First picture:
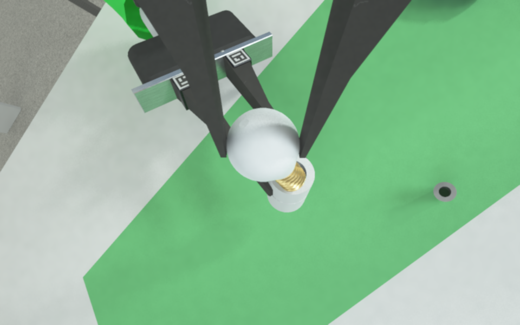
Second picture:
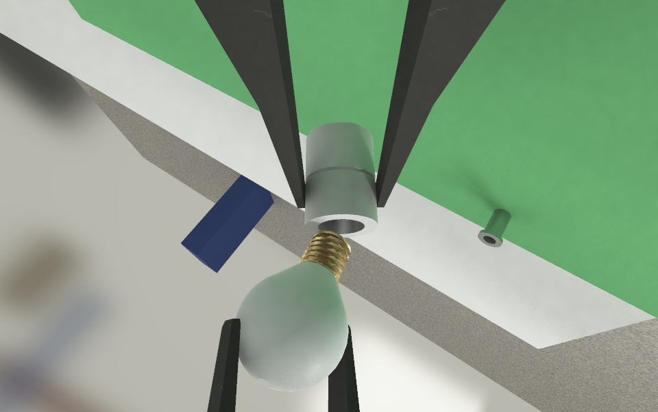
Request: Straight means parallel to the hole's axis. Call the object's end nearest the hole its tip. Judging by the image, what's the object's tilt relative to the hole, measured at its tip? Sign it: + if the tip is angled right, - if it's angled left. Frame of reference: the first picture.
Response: 31.5°

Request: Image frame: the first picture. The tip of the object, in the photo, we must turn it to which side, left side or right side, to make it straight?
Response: left

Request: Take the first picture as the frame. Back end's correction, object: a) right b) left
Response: a

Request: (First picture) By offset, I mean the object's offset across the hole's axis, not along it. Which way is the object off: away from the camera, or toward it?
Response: toward

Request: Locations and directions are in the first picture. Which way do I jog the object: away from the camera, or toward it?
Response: away

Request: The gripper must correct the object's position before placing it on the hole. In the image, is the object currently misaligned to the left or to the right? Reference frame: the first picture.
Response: To the right

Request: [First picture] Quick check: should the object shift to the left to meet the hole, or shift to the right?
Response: It should shift to the left.

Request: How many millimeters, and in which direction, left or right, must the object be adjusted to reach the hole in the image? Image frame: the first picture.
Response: 2.1 mm, left
